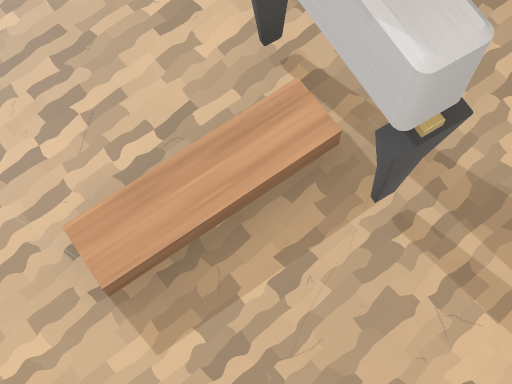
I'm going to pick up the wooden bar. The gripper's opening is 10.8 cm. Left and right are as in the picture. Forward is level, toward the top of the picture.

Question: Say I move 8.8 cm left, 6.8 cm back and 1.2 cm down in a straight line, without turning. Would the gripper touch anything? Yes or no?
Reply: Yes
